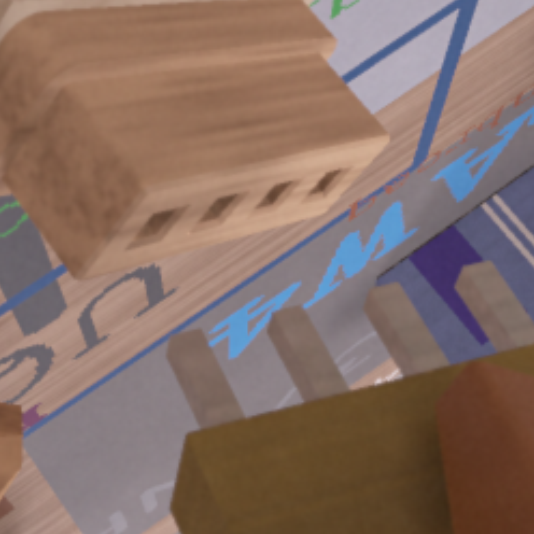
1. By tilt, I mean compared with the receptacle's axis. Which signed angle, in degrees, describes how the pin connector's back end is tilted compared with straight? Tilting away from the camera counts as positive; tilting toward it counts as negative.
-19°
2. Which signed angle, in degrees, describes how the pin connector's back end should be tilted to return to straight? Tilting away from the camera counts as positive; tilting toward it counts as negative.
+19°
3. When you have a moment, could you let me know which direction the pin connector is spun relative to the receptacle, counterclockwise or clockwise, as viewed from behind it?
Counterclockwise
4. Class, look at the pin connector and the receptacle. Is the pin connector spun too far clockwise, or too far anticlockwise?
anticlockwise
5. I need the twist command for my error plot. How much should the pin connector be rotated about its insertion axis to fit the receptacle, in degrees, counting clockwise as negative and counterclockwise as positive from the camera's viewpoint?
-24°
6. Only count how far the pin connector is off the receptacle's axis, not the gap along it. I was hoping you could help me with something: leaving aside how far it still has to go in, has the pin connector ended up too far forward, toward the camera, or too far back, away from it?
forward
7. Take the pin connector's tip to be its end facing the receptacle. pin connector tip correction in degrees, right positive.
-7
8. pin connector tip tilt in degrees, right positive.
7
